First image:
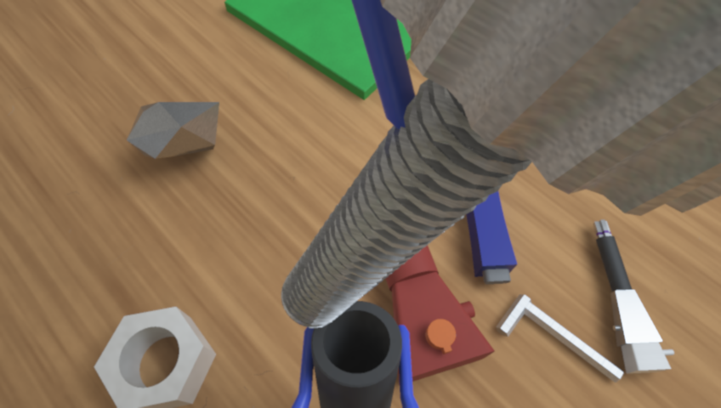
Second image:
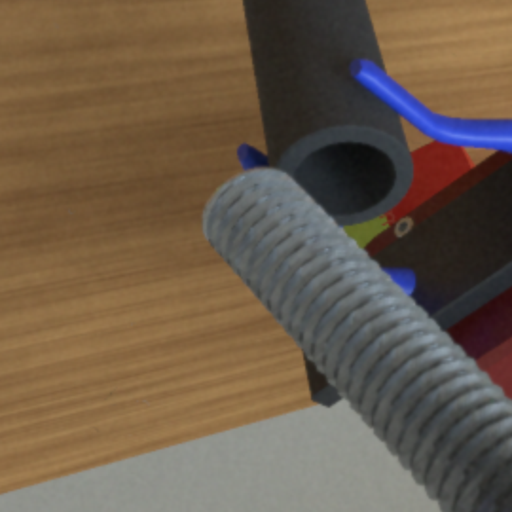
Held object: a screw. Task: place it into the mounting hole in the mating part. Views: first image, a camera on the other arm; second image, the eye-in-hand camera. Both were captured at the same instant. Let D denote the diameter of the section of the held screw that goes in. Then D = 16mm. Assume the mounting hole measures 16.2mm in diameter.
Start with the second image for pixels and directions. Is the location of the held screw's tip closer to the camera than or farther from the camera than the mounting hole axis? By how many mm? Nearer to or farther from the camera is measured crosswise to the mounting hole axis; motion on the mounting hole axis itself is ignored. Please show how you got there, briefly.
The second image: tip at (248, 208), mounting hole at (345, 179)
The first image: tip at (311, 296), mounting hole at (356, 340)
Let g be the gap along the axis, d the offset away from the second image's camera, and s the offset to the right in the second image
s ≈ -15.0 mm
In the second image it looks 1.4 mm out along the axis: 0.69 g + 0.72 d + 0.05 s = 1.4
In the first image it looks 10.2 mm out along the axis: 0.42 g - 0.73 d - 0.54 s = 10.2
Solving: g = 3.8 mm, d = -0.7 mm
Answer: Closer, 0.7 mm
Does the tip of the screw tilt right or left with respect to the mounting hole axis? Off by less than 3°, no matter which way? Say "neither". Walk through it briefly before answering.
Tip at (248, 208)
50 mm back along its center line: (440, 414)
If it were straight, that would be at (287, 488)
The difference has a component of 163.8 px right
At about 8.22 px/mm, that's 163.8 / 8.22 = 19.9 mm
Its tail end leans asin(19.9 / 50) = 23° that way, so its tip points left
Answer: Left
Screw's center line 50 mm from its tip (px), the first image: (395, 207)
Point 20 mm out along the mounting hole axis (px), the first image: (357, 298)
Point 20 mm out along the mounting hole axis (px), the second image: (366, 270)
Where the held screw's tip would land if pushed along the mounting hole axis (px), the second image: (246, 191)
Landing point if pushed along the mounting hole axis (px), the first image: (311, 304)
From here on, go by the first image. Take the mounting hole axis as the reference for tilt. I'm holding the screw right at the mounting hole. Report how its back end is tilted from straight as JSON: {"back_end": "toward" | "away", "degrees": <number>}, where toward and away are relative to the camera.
{"back_end": "toward", "degrees": 14}
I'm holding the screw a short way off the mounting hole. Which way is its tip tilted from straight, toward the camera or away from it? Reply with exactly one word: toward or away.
away
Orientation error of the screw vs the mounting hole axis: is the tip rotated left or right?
Left
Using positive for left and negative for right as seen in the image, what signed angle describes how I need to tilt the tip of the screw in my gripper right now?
-19°
